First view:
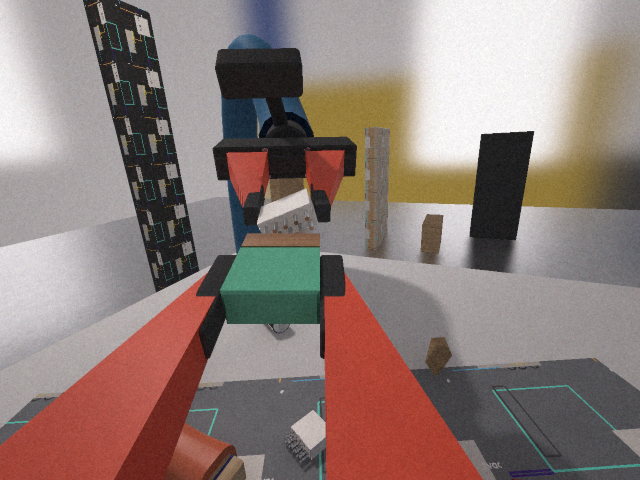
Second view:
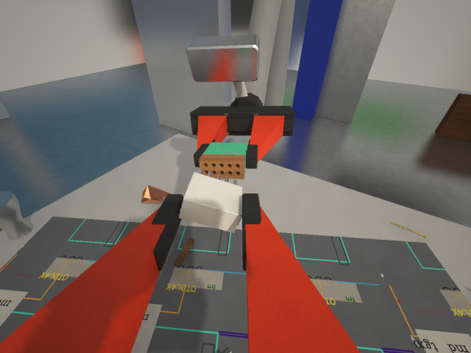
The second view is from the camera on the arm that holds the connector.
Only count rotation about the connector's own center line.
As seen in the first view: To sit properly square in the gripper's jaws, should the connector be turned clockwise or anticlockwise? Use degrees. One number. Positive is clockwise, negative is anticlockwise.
20.8

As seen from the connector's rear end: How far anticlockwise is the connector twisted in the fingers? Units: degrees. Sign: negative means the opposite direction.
-20.8

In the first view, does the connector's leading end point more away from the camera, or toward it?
Toward
